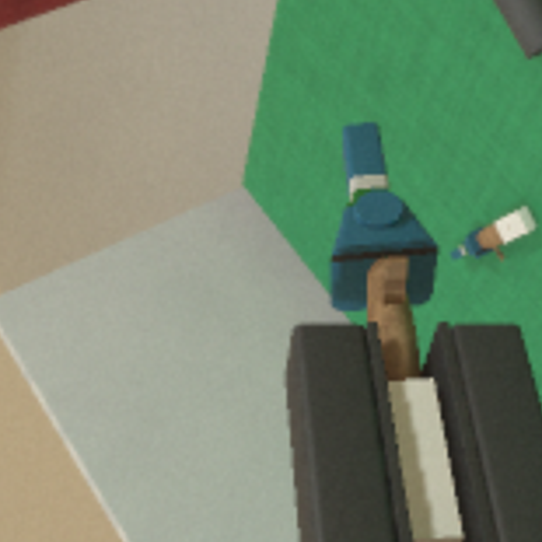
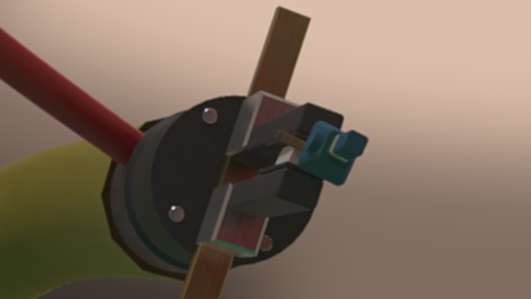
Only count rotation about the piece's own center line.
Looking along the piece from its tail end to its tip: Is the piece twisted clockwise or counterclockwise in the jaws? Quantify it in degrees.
counterclockwise, 7.5 deg

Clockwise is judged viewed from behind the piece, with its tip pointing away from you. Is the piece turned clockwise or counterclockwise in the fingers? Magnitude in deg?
counterclockwise, 7.5 deg
